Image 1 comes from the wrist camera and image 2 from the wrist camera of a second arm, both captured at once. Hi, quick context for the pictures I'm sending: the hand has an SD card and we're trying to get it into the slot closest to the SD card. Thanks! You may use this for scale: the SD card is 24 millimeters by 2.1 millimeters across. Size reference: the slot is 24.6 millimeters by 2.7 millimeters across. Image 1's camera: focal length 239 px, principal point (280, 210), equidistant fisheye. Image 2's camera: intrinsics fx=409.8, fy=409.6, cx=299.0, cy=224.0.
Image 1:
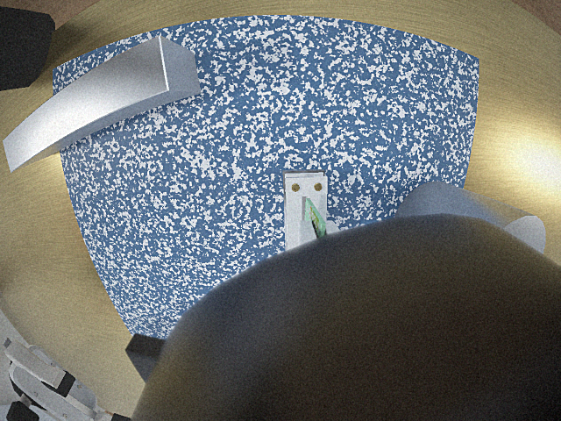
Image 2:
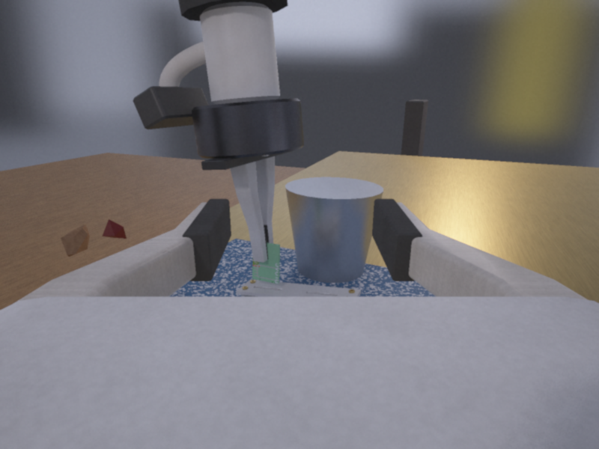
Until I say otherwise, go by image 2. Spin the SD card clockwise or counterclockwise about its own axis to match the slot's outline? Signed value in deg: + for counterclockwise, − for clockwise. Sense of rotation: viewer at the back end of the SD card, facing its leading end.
+3

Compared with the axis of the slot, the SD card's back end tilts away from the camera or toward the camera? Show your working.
If it were straight, the SD card would be seen about 67° from end-on
It's seen about 71° from end-on
Its back end leans 71 - 67 = 4° away from the camera, so its leading end points toward the camera
Answer: away

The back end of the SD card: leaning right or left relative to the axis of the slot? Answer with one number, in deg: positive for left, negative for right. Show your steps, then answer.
Leading end at (265, 281)
10 mm back along its center line: (265, 269)
If it were straight, that would be at (264, 269)
The difference has a component of 1.5 px right
At about 1.25 px/mm, that's 1.5 / 1.25 = 1.2 mm
Its back end leans asin(1.2 / 10) = 7° that way, so its leading end points left
Answer: -7
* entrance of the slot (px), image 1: (304, 216)
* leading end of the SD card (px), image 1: (306, 217)
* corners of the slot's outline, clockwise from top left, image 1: (302, 196), (306, 196), (306, 235), (302, 235)
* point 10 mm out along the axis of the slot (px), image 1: (306, 222)
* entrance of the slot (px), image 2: (267, 288)
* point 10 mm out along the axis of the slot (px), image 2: (266, 276)
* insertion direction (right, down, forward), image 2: [0.08, 0.96, 0.27]
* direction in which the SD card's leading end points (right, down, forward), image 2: [-0.03, 0.98, 0.20]
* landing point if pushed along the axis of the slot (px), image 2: (266, 287)
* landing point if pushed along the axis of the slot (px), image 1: (305, 214)
